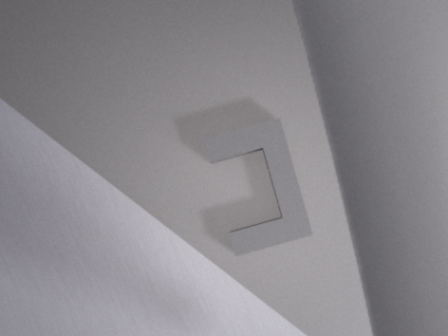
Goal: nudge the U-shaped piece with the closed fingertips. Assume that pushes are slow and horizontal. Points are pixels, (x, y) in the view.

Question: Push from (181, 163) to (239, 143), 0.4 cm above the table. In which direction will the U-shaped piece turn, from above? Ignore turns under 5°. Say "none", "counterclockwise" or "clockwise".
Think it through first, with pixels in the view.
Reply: In the view, it goes mostly right.
The center of mass is at (265, 184).
The push's line passes above the center of mass.
Pushing right, above the center of mass, turns it clockwise.
Answer: clockwise
